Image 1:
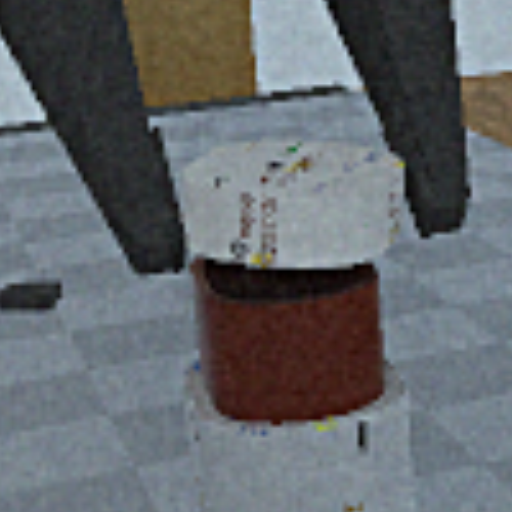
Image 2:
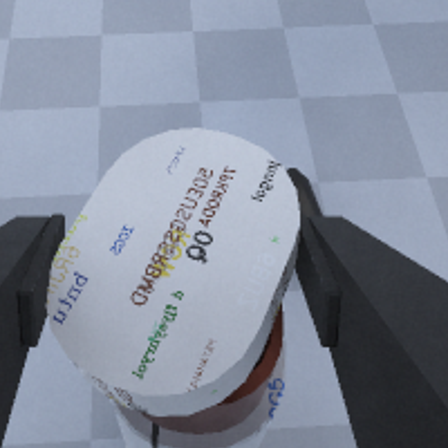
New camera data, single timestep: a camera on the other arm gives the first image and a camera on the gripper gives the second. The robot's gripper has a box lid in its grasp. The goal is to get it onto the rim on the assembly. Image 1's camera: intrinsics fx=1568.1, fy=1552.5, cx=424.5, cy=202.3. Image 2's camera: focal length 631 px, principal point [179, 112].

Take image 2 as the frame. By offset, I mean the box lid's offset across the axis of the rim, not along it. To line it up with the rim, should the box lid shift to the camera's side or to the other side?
the other side

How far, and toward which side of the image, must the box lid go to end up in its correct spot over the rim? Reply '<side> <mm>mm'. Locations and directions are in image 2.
right 2.9mm

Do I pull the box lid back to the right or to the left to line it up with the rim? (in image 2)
right

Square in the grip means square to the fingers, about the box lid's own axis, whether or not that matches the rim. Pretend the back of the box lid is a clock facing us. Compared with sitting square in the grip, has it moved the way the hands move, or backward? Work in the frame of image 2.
It has moved the way the hands move, 26°.

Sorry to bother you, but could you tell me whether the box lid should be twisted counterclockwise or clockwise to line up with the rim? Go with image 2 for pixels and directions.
Counterclockwise

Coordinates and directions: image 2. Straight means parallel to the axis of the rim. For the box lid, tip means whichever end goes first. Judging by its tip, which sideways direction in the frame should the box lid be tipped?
Left
